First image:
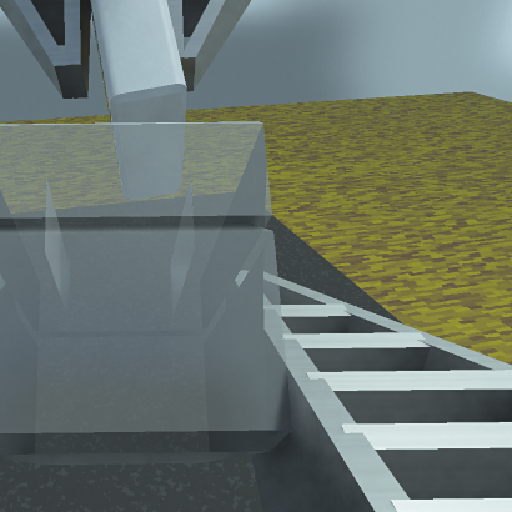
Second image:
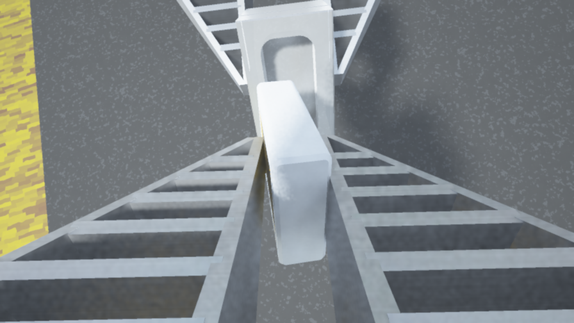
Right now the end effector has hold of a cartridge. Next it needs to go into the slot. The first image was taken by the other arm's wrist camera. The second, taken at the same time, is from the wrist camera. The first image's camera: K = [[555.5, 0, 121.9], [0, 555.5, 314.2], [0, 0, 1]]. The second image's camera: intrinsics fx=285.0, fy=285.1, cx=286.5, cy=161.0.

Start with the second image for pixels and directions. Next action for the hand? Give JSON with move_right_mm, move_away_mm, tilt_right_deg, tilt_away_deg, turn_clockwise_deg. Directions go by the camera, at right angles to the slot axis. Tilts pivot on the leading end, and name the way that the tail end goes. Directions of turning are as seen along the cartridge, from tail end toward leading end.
{"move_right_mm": 4.2, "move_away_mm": -5.1, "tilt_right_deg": -8, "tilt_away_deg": 0, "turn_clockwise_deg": -4}
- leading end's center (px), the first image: (151, 154)
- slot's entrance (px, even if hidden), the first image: (119, 223)
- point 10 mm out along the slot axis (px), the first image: (118, 155)
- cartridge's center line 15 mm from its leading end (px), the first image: (134, 69)
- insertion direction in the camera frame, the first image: [0.01, 0.96, -0.28]
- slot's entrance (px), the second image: (291, 92)
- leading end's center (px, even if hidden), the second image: (277, 126)
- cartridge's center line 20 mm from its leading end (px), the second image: (288, 166)
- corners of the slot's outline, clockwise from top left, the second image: (258, 40), (313, 33), (319, 135), (273, 139)
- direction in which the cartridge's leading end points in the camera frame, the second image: [-0.15, -0.56, 0.82]
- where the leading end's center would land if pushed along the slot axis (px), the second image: (278, 107)
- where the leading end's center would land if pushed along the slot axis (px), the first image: (154, 237)
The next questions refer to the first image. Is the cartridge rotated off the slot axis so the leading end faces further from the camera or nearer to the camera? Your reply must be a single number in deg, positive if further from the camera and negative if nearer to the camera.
-1
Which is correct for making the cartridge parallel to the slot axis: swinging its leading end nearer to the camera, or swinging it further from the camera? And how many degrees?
1 degree further
